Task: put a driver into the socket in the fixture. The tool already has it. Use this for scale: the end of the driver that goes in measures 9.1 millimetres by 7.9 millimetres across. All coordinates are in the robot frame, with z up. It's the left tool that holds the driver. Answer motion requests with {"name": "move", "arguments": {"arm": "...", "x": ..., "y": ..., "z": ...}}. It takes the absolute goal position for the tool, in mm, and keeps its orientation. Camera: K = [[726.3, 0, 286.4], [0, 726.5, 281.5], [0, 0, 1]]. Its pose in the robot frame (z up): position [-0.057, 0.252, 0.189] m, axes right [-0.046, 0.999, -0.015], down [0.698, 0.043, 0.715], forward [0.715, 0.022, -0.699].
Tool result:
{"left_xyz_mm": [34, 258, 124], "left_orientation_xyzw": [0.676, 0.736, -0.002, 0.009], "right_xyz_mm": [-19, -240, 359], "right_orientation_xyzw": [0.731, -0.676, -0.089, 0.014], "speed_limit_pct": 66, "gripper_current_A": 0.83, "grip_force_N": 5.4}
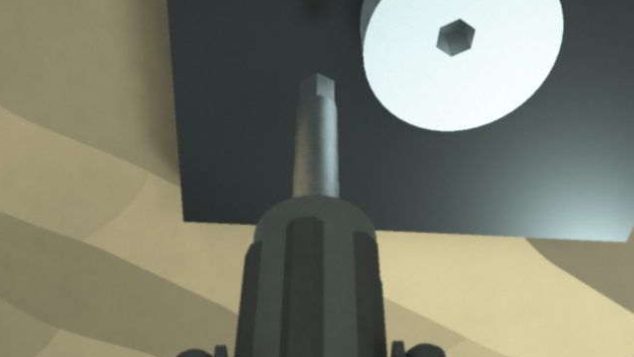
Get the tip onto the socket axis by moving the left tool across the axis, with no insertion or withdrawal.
{"name": "move", "arguments": {"arm": "left", "x": 23, "y": 289, "z": 124}}
